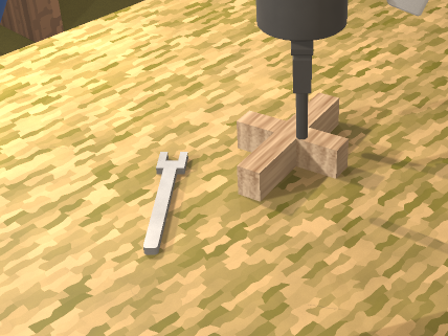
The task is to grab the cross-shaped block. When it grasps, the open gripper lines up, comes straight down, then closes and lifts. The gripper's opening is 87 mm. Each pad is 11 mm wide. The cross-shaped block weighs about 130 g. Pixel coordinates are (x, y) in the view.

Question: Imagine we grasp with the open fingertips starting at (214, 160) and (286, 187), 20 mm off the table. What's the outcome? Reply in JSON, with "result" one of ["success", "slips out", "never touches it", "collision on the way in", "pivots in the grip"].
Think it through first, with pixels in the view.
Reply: Way in: clear.
The fingers overlap it by 13 mm from their tips.
Width at the pads: 25 mm
Once gripped, the pads press on it head-on.
Weight: about 130 g
Center of mass: (291, 143), 72 mm horizontally from the middle of where it's gripped
The pads can hold that.
Answer: {"result": "success"}
